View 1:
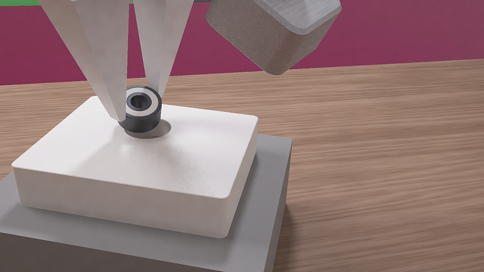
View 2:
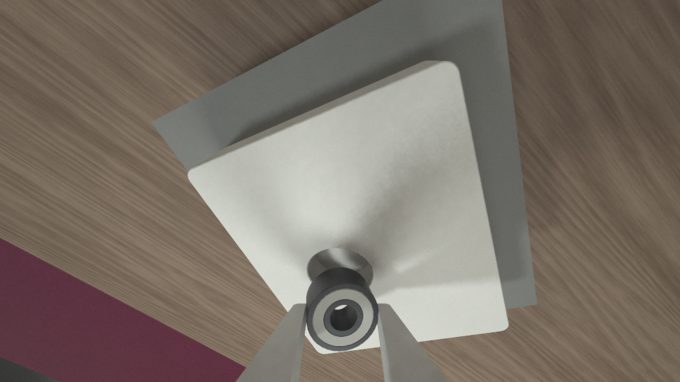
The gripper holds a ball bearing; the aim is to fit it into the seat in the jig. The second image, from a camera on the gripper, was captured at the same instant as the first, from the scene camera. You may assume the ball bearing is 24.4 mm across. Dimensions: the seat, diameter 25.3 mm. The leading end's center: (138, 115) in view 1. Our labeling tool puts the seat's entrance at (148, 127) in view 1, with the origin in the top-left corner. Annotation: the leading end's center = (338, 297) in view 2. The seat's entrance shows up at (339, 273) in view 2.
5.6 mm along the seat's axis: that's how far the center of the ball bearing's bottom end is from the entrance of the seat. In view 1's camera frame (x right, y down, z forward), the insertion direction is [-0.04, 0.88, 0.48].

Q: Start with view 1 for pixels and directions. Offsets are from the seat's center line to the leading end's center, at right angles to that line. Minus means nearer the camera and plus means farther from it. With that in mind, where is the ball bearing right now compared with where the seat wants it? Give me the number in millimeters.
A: +5 mm

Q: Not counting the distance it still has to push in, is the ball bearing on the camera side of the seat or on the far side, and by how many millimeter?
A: On the far side, 5 mm.

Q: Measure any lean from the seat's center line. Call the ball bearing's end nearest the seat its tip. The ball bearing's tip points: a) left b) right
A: a

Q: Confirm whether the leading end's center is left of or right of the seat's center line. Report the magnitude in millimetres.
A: 5 mm left

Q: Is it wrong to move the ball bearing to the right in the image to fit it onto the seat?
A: No

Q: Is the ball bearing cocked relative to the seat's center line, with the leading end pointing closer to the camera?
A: No

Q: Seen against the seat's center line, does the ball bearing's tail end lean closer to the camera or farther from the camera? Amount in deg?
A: 26 deg closer
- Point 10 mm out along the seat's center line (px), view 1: (147, 111)
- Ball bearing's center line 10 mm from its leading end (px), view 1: (139, 103)
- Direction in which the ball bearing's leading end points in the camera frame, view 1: [-0.19, 0.59, 0.79]
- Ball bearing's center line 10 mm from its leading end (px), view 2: (342, 314)
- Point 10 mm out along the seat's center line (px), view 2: (336, 295)
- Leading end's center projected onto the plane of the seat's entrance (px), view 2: (340, 286)
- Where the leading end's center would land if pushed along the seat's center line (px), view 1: (139, 124)
